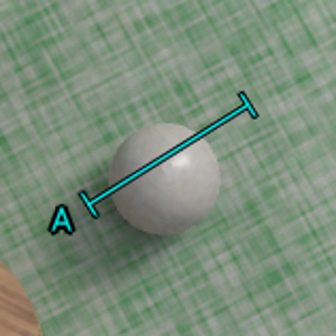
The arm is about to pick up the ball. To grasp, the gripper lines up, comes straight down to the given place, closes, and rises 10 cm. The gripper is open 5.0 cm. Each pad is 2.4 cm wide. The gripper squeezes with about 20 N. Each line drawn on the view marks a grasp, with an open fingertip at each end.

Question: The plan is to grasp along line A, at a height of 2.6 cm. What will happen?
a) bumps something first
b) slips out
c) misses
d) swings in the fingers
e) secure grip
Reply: b
